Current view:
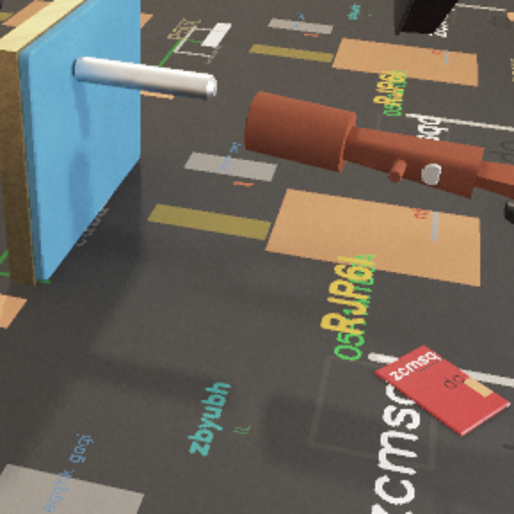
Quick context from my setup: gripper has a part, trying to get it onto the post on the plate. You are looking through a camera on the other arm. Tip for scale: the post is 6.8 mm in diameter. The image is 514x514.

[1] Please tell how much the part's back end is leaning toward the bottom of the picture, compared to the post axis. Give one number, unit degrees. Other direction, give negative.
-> +4

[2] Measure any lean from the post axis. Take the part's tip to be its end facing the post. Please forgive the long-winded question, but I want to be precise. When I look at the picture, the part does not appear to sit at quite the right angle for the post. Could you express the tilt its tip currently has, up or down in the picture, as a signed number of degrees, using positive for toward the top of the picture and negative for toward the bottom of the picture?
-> +4°

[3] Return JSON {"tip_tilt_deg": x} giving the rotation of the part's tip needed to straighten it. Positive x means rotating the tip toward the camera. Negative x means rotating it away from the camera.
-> {"tip_tilt_deg": 4}

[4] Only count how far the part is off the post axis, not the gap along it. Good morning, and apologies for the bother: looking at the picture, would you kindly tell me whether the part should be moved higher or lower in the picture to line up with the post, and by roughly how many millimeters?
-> Higher, by 7 mm

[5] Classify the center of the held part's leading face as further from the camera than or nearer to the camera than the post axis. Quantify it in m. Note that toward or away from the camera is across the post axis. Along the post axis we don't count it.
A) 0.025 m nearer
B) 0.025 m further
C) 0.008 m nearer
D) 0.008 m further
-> C

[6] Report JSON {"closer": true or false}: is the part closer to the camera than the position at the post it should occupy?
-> {"closer": true}

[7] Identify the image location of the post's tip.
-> (215, 88)

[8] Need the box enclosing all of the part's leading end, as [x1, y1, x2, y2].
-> [243, 91, 262, 149]

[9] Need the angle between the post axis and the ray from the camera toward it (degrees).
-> 77 deg

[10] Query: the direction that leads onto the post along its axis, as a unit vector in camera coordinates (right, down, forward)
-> [-0.96, -0.18, 0.19]

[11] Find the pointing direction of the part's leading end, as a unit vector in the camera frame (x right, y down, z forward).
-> [-0.93, -0.26, 0.25]

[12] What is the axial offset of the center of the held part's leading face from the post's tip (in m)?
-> 0.013 m

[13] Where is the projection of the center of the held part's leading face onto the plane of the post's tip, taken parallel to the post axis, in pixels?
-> (205, 113)
